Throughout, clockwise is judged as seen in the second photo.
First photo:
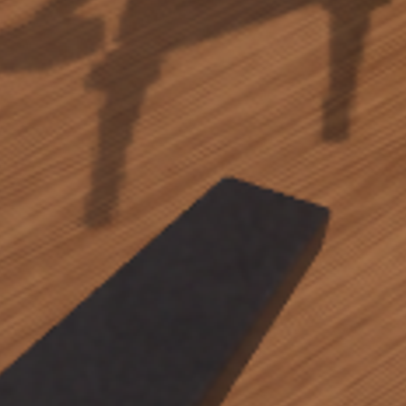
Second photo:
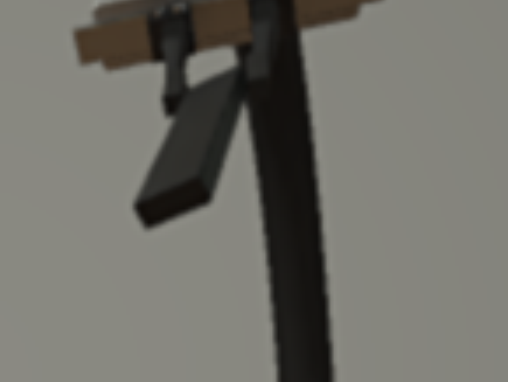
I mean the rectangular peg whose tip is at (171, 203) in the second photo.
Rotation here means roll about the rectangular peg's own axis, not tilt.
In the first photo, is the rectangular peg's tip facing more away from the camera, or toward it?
away
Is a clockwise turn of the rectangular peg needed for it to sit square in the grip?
yes
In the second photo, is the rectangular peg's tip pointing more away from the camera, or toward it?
toward
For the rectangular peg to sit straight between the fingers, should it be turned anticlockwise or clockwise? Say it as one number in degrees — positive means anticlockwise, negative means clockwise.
-17
